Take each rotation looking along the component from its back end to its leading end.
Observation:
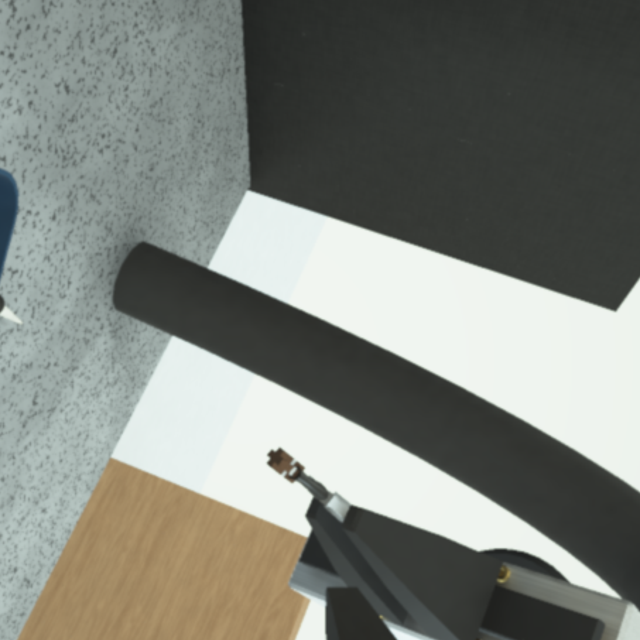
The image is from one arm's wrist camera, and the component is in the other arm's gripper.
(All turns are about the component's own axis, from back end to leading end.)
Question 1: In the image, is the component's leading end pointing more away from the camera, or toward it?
toward

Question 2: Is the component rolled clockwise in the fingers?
no

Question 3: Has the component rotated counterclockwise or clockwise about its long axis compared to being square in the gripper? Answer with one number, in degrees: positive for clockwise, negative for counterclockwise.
-19
